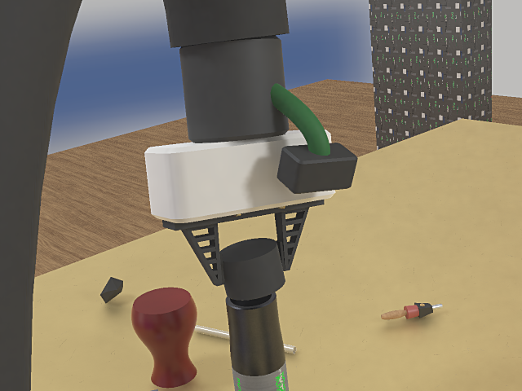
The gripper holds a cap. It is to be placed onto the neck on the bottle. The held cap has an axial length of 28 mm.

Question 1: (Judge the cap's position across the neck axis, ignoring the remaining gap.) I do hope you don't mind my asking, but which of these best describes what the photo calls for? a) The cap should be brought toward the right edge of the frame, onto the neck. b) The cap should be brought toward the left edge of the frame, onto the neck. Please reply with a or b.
b

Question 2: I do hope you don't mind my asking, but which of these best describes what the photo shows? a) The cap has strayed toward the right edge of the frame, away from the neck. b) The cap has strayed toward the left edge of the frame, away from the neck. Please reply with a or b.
a

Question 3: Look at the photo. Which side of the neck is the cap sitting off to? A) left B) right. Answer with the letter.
B

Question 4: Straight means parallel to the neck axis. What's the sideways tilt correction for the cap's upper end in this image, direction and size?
Right, 6.4°

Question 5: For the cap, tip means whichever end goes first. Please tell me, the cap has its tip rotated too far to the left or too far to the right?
Too far to the right.

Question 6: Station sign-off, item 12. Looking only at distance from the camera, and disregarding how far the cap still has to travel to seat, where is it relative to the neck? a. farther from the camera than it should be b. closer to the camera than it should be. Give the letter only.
b

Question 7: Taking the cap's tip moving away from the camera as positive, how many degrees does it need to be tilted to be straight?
3.9°

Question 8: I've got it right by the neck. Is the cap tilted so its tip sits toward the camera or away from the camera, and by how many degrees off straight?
Tip toward the camera, 3.9°

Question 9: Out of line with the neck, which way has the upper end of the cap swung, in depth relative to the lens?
Away from the lens
